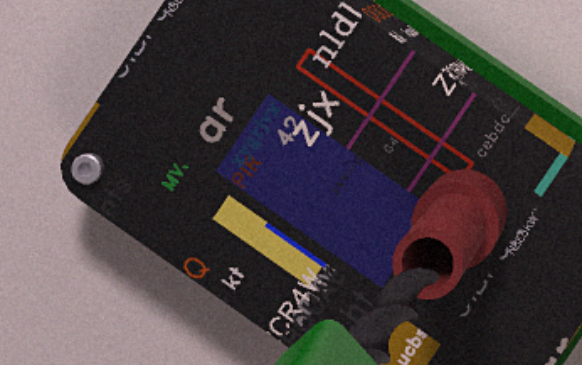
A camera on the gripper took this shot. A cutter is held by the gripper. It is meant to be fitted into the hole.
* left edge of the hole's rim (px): (401, 263)
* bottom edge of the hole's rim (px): (427, 290)
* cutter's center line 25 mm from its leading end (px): (374, 339)
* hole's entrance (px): (427, 263)
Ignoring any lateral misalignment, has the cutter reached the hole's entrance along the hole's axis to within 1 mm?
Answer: no
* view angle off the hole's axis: 19°
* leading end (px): (418, 277)
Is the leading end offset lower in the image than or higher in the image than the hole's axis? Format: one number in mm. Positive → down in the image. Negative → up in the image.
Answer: 0.2
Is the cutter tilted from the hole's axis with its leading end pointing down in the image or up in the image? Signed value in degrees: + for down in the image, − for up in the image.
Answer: 0
